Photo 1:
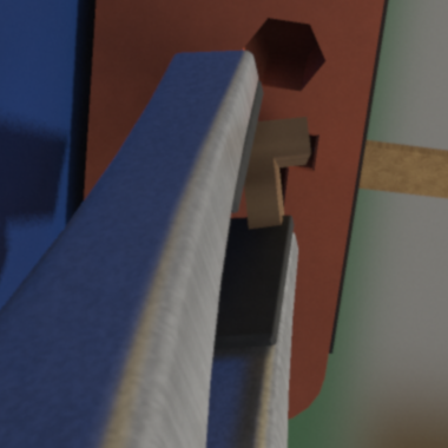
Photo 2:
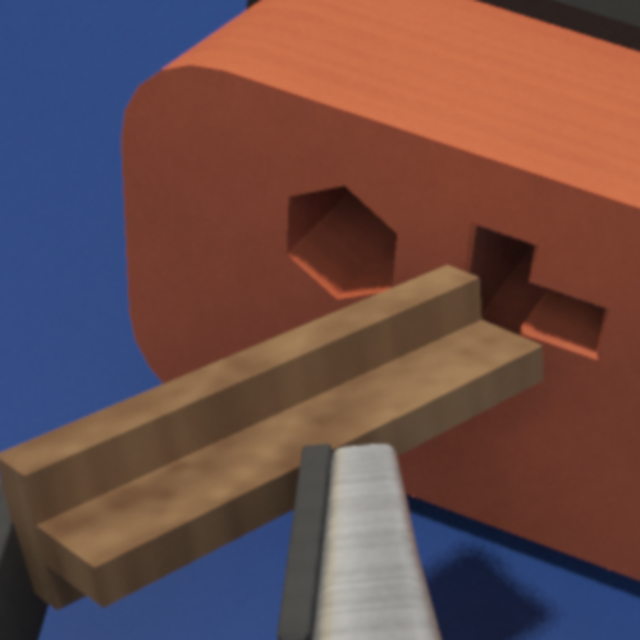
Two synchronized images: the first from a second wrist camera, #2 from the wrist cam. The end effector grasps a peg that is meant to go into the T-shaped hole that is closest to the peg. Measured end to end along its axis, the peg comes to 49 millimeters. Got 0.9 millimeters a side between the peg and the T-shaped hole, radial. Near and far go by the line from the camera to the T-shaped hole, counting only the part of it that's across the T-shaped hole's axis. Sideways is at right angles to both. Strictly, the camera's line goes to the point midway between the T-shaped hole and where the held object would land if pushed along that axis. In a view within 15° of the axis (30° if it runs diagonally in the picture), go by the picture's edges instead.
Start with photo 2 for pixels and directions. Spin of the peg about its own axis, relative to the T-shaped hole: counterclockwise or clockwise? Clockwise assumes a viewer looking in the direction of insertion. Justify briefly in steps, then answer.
Across its tip, its midline runs from (493, 283) to (498, 399)
Matched to the T-shaped hole, that would run from (504, 289) to (487, 393)
So it's rolled about 14° counterclockwise
Answer: Counterclockwise

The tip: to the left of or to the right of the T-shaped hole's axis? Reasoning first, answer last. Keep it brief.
Tip at (495, 342), T-shaped hole at (532, 310)
Gap along the axis ≈ 7.5 mm
Pushed straight in, it lands at (522, 304)
Its miss has a component of 11.0 px left
Scale that way ≈ 9.62 px/mm
Offset = 11.0 / 9.62 = 1.1 mm
Answer: Left

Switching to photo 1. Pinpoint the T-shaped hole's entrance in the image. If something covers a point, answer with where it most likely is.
(270, 169)

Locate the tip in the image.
(269, 179)

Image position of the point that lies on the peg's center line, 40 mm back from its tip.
(261, 175)

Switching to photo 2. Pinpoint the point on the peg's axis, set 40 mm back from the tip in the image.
(150, 508)

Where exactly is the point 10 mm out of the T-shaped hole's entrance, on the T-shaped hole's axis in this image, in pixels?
(496, 361)

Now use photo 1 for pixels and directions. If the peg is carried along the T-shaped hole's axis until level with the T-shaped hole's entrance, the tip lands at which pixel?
(272, 163)

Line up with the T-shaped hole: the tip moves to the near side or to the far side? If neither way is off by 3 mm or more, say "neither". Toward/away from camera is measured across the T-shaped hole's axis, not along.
neither

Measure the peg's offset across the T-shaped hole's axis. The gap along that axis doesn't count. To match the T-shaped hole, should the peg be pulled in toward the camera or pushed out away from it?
Pushed out
